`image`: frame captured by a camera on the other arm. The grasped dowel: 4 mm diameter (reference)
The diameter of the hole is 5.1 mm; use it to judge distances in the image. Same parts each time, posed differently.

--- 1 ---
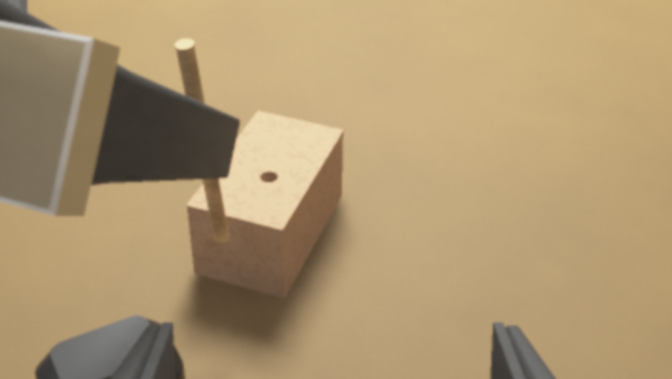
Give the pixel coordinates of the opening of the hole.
(268, 177)

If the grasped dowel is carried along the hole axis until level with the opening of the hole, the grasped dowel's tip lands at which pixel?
(222, 245)

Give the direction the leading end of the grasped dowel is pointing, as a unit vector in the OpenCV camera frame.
[0.06, 0.78, 0.63]

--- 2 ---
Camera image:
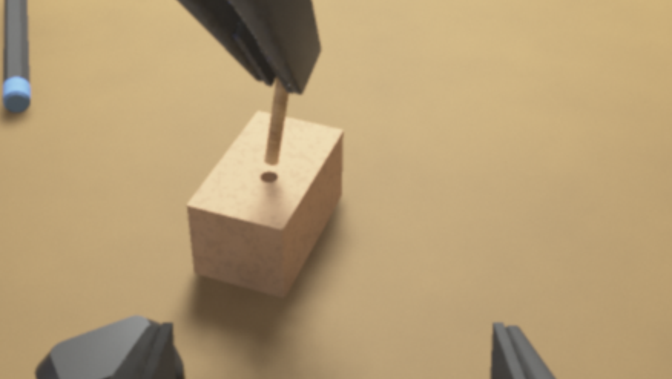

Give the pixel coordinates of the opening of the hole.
(268, 177)

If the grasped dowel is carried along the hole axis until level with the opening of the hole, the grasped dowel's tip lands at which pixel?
(271, 174)

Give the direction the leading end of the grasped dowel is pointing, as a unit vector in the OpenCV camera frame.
[-0.16, 0.87, 0.47]

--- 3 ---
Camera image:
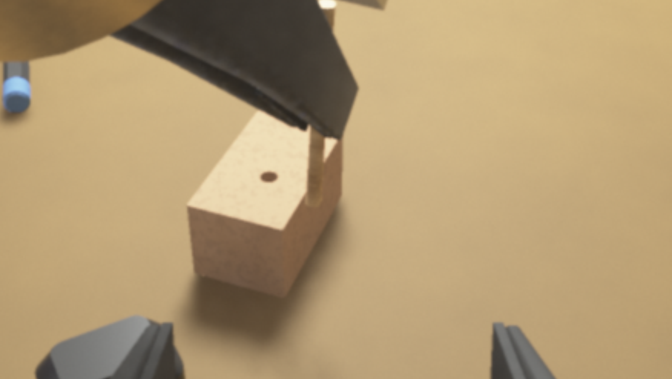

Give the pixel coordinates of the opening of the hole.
(268, 177)

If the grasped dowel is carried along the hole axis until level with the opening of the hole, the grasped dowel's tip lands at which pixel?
(313, 221)

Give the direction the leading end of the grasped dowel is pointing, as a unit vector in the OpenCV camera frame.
[-0.06, 0.80, 0.60]

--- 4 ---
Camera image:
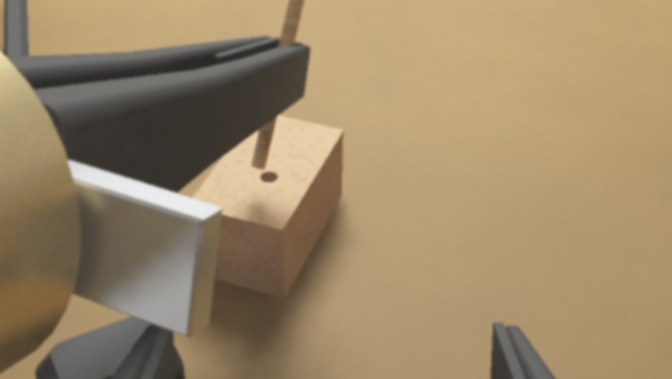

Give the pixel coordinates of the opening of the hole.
(268, 177)

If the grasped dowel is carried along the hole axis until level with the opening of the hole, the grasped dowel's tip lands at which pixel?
(259, 190)

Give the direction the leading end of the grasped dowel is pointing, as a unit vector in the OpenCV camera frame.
[-0.23, 0.96, 0.16]

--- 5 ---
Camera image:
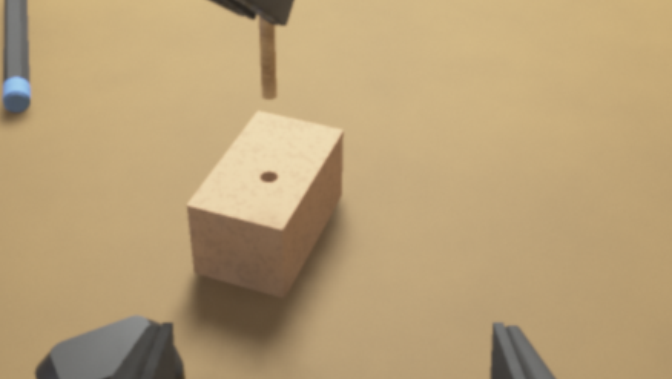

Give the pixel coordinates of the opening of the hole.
(268, 177)

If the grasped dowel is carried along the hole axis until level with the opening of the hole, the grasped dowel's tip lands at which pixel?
(272, 173)

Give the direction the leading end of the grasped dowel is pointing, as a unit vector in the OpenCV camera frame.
[-0.01, 0.80, 0.60]

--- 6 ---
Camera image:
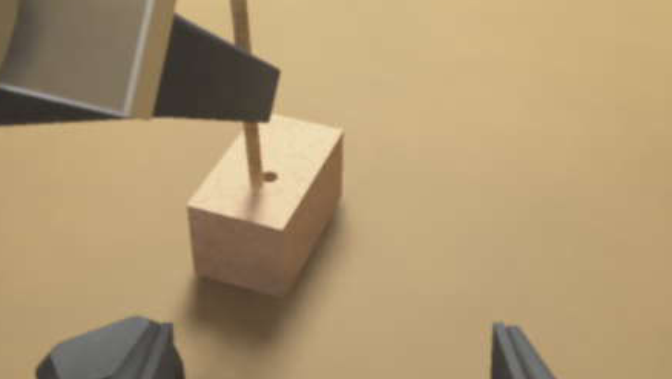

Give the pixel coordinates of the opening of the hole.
(268, 177)

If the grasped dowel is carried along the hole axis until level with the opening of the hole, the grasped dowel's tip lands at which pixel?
(257, 189)

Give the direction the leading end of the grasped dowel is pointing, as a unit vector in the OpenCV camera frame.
[0.03, 0.81, 0.58]

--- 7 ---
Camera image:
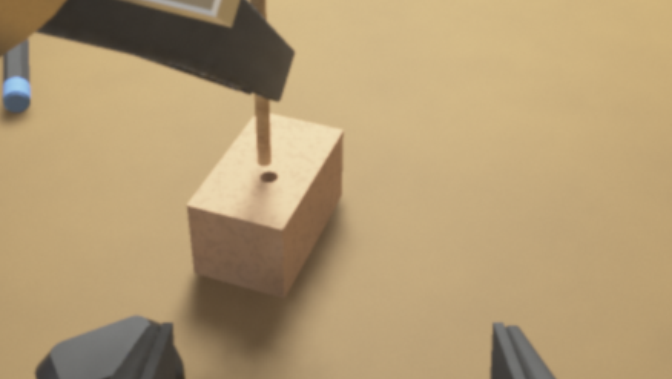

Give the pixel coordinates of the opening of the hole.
(268, 177)

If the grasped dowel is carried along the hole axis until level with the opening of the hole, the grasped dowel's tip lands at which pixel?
(264, 170)

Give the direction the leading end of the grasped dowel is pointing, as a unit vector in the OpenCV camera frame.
[-0.01, 0.80, 0.60]

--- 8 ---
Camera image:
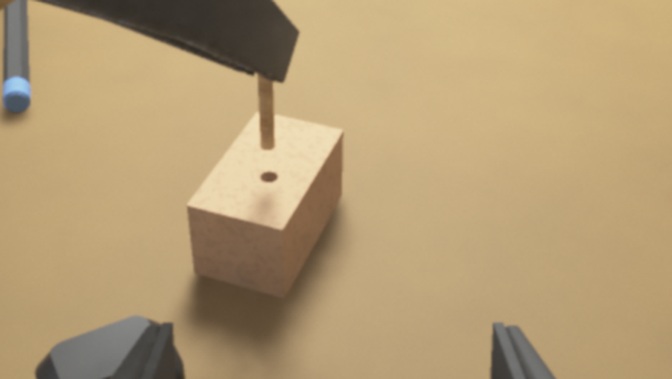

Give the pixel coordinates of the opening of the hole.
(268, 177)

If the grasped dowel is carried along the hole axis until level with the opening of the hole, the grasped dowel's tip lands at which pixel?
(268, 177)

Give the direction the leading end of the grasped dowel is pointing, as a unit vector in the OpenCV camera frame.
[-0.01, 0.80, 0.60]
